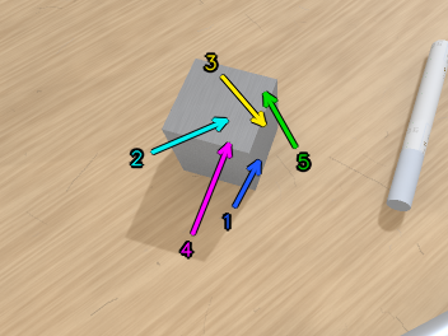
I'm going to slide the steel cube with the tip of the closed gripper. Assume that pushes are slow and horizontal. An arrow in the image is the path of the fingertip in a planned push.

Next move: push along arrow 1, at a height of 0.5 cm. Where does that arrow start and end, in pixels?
From [235, 206] to [258, 162]

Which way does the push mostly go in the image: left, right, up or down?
up

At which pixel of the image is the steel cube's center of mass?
[227, 127]

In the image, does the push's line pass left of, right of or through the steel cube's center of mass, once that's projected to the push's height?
Right of it

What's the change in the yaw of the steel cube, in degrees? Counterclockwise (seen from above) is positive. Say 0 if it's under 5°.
34
